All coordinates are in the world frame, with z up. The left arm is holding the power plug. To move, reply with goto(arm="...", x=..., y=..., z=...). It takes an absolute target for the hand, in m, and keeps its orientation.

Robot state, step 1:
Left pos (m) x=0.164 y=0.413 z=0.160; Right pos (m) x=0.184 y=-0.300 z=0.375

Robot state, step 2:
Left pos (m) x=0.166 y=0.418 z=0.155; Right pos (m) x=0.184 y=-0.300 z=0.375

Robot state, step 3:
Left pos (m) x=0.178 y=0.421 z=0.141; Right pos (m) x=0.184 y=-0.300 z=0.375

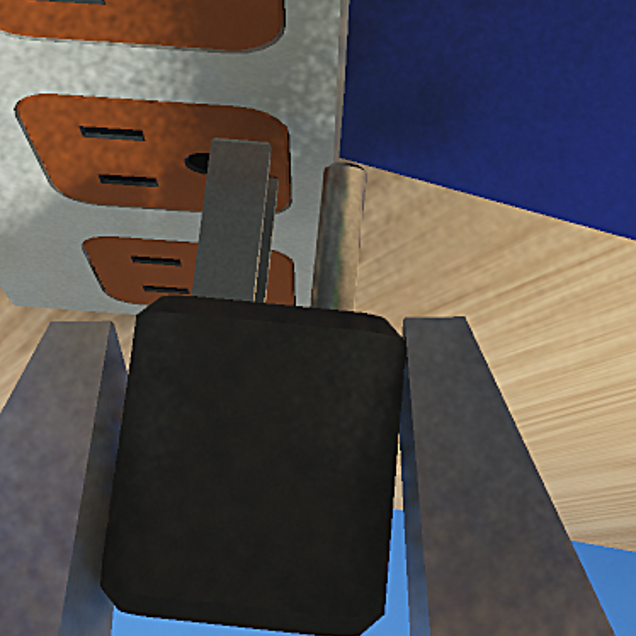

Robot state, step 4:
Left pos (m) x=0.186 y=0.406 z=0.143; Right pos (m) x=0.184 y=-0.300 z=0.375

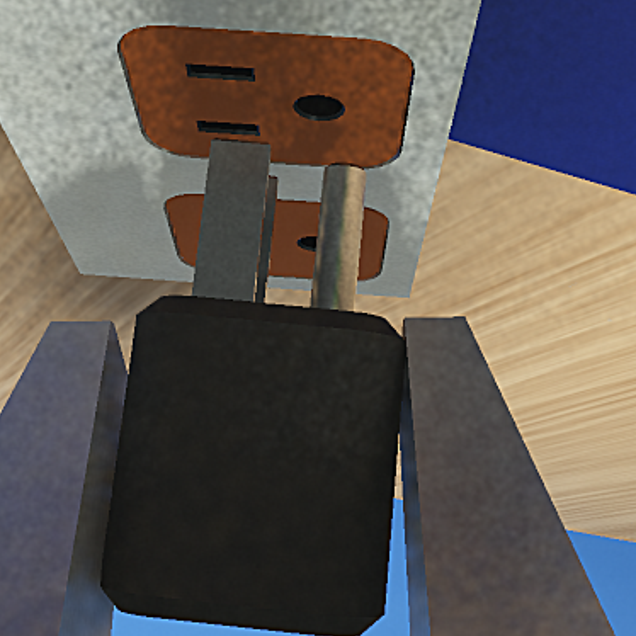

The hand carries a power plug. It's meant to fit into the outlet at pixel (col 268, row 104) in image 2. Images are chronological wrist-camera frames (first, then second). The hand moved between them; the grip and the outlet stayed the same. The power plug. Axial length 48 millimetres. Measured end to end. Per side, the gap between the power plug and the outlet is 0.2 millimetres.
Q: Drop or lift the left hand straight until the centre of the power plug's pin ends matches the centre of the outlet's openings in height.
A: goto(arm="left", x=0.186, y=0.406, z=0.135)
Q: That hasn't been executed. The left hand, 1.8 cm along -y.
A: goto(arm="left", x=0.186, y=0.388, z=0.143)
